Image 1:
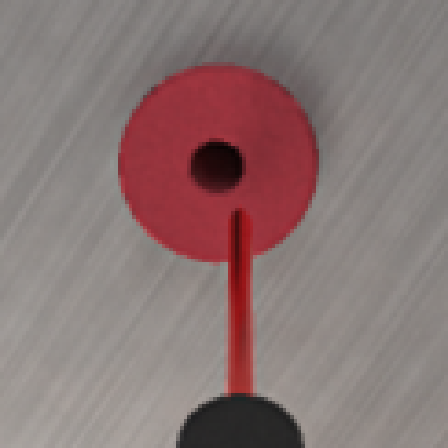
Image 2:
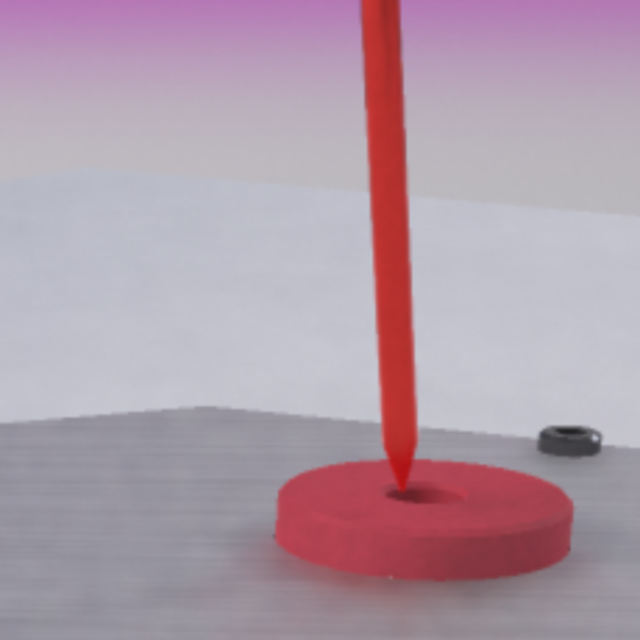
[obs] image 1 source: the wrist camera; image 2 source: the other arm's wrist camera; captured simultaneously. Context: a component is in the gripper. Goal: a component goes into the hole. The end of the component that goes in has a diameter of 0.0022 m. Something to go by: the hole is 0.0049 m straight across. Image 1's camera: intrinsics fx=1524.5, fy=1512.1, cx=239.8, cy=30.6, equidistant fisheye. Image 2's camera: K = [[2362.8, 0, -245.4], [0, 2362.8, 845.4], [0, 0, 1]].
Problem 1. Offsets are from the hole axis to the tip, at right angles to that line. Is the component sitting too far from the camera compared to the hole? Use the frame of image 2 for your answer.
No
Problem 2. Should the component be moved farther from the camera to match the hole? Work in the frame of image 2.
Yes
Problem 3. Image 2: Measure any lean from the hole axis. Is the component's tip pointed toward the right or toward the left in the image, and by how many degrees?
Toward the right, 7°
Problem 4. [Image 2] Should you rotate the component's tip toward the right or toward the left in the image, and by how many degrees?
Toward the left, 7°
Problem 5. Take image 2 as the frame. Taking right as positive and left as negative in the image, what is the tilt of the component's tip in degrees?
7°
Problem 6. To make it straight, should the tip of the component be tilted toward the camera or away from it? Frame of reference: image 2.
The tip should be tilted 10° toward the camera.
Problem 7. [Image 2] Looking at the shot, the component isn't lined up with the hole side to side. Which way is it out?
Left
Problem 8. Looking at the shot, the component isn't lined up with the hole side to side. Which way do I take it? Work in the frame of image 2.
Right
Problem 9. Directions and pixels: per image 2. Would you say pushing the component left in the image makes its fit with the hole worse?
Yes
